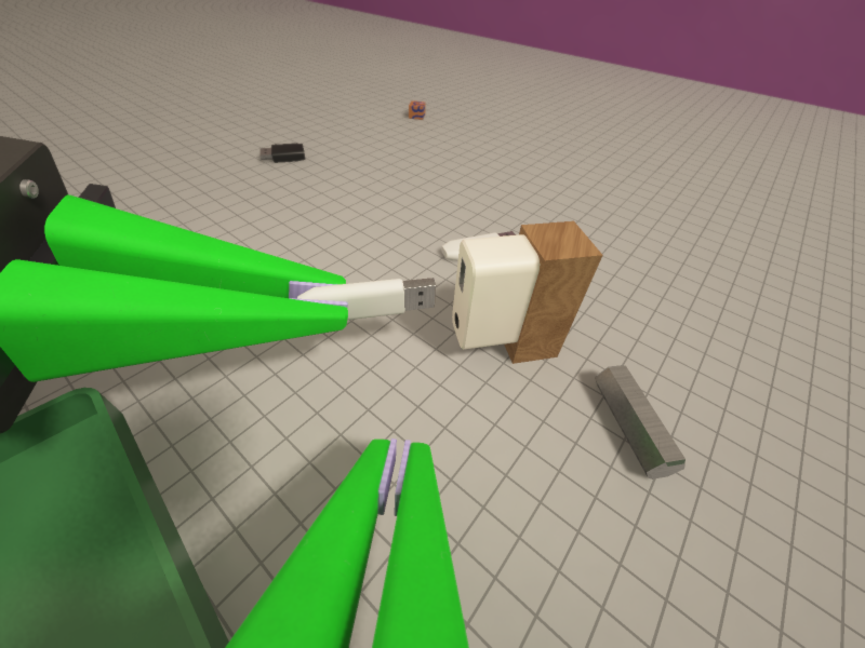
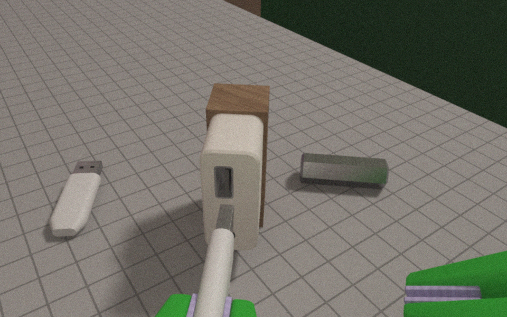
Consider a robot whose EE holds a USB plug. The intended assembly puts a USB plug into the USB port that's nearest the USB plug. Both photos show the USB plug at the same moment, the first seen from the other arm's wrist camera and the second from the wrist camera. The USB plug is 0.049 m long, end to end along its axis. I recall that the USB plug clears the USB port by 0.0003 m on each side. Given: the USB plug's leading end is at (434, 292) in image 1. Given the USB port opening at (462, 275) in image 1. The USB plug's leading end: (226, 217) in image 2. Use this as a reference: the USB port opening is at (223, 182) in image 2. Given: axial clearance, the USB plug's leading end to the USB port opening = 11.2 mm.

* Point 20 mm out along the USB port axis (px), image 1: (410, 280)
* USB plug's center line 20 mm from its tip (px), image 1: (382, 298)
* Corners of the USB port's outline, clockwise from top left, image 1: (462, 257), (465, 266), (462, 292), (459, 283)
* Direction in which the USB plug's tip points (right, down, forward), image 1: [0.98, -0.12, 0.18]
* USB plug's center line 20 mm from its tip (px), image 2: (218, 266)
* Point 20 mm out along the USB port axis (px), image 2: (215, 224)
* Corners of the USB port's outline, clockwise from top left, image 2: (215, 167), (231, 168), (231, 197), (217, 196)
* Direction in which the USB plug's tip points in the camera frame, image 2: [0.06, -0.58, 0.81]
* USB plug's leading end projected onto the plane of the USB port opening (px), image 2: (230, 195)
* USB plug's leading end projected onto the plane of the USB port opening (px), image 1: (462, 289)
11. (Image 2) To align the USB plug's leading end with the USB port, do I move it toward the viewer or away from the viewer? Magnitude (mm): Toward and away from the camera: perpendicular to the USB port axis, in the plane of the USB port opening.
5.1 mm toward
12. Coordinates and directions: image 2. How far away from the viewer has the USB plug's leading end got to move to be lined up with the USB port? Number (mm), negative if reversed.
-5.1
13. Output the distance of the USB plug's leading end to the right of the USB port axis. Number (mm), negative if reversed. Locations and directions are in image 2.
3.1
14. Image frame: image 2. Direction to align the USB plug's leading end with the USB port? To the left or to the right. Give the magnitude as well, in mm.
3.1 mm left
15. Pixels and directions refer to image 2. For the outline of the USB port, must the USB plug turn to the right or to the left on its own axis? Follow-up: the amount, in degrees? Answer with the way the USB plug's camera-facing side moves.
2 deg left
